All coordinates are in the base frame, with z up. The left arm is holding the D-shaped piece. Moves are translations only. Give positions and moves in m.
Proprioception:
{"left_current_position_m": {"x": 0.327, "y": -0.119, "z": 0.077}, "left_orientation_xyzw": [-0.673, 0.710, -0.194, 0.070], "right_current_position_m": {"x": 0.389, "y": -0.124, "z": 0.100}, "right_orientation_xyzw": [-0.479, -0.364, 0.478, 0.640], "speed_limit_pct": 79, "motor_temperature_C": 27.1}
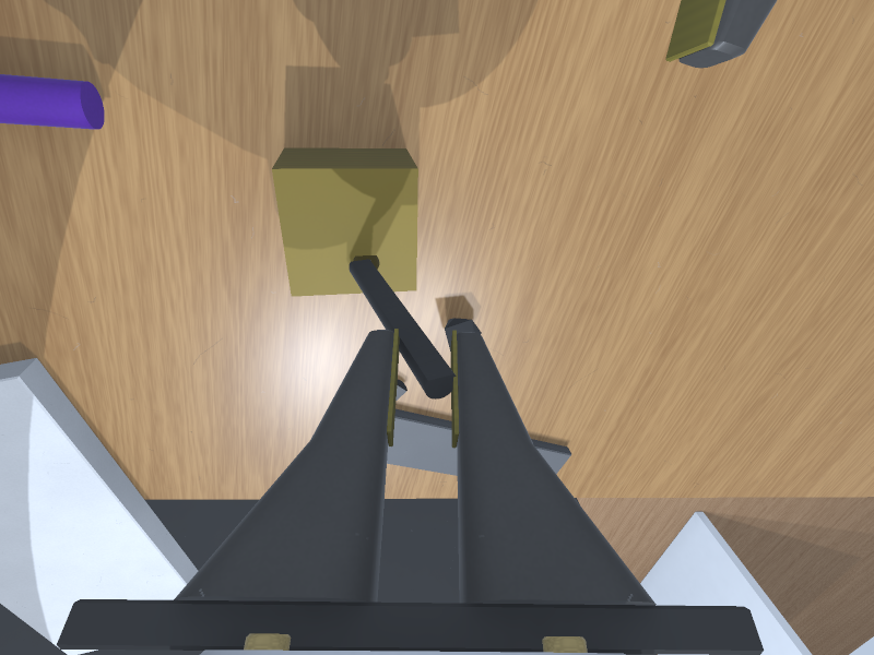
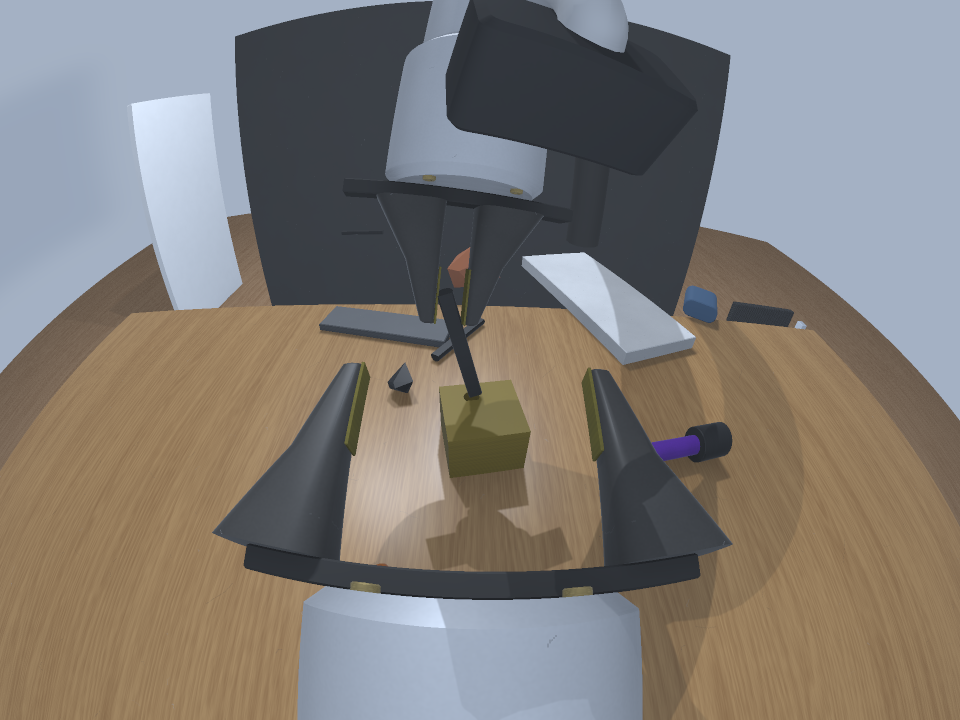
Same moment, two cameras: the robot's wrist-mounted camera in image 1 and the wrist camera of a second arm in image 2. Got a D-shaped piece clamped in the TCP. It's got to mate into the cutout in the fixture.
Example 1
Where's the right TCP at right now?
{"x": 0.389, "y": -0.124, "z": 0.100}
